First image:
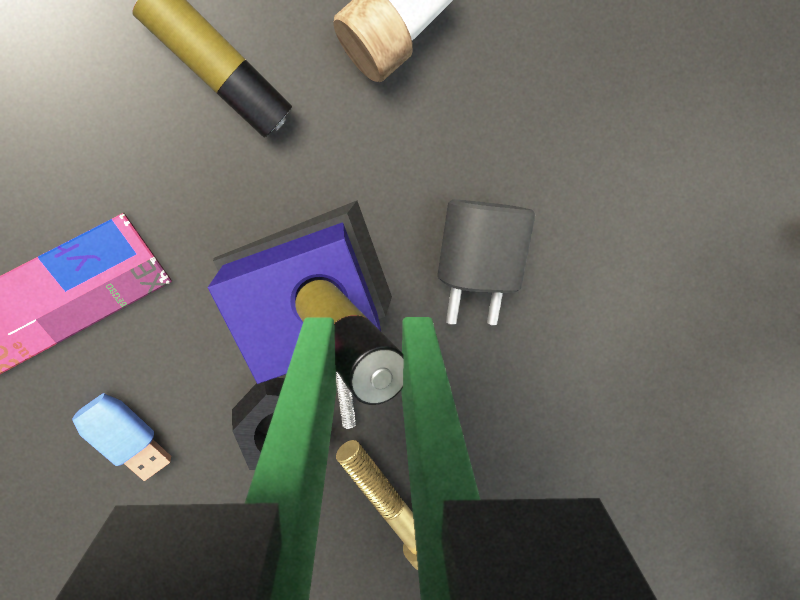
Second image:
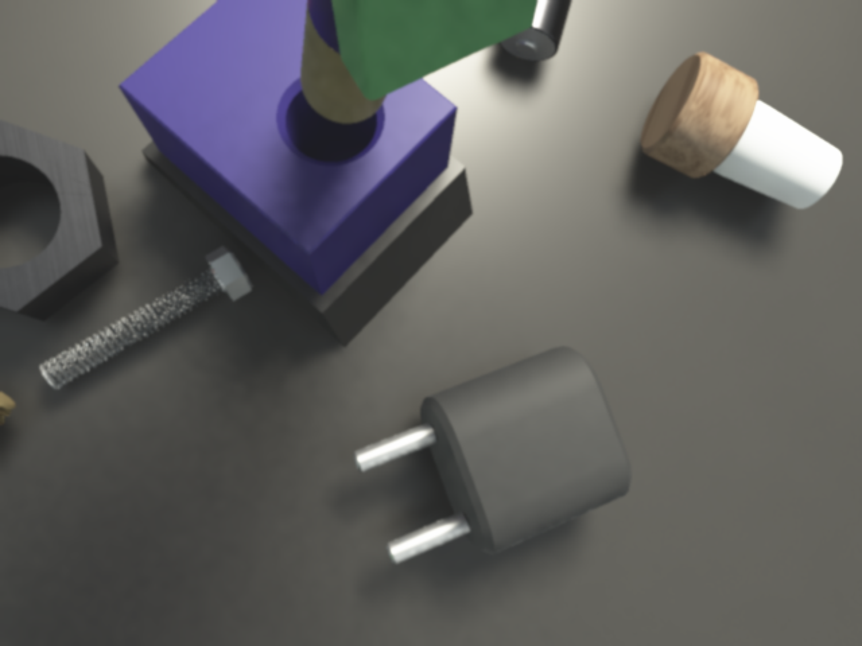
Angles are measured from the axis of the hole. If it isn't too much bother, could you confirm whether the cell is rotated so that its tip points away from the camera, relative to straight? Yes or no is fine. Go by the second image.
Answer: Yes
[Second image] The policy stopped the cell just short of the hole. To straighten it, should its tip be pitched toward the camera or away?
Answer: Its tip should be pitched toward the camera.
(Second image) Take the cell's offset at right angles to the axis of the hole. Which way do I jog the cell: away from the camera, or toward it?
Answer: toward
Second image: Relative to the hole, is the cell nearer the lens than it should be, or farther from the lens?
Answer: Farther
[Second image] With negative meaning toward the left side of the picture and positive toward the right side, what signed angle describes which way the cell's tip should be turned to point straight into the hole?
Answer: +6°
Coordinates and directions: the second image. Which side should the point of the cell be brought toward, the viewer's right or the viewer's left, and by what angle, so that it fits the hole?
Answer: The viewer's right, 6°
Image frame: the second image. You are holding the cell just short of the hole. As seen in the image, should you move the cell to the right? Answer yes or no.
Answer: No
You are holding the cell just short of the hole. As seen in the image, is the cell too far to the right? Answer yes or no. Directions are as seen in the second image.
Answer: Yes
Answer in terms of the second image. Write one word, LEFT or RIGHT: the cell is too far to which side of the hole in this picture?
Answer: RIGHT
